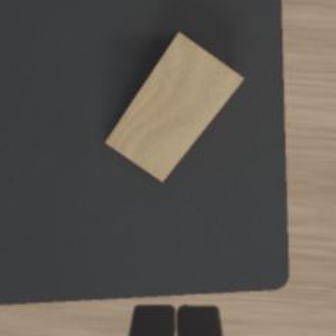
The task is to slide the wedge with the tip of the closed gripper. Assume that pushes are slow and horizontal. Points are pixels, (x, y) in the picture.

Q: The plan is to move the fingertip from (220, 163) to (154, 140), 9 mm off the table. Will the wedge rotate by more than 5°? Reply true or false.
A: true

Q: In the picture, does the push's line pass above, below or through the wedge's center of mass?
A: Below it

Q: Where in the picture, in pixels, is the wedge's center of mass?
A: (181, 96)

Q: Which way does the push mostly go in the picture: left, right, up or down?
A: left
